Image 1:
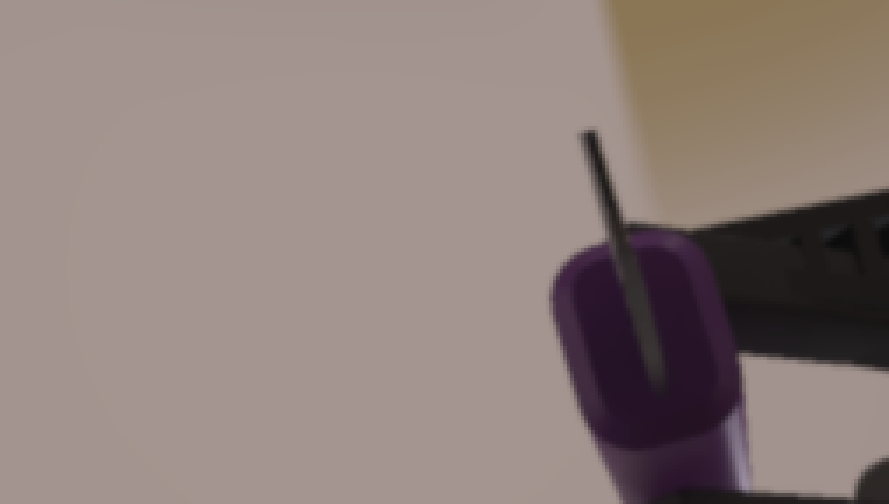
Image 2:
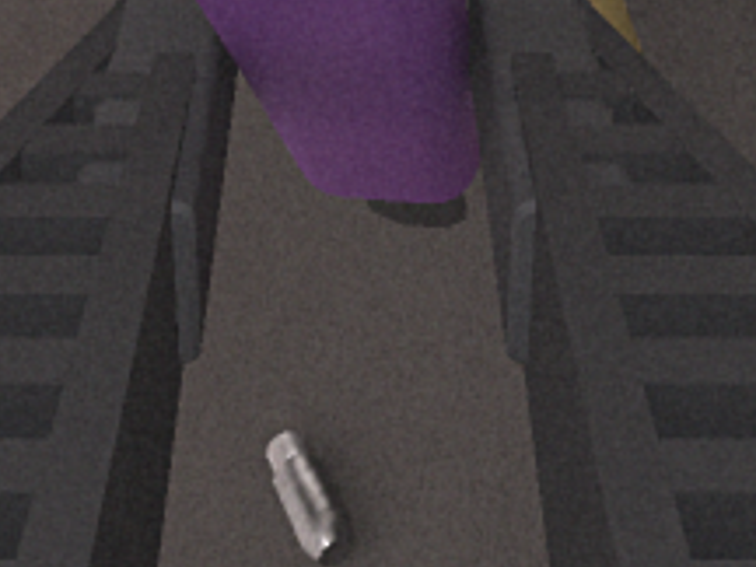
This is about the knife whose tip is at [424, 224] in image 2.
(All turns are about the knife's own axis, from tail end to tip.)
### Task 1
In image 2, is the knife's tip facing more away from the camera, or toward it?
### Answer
Away
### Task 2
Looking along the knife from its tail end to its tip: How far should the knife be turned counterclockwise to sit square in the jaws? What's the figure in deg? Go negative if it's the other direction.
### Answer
+6.0
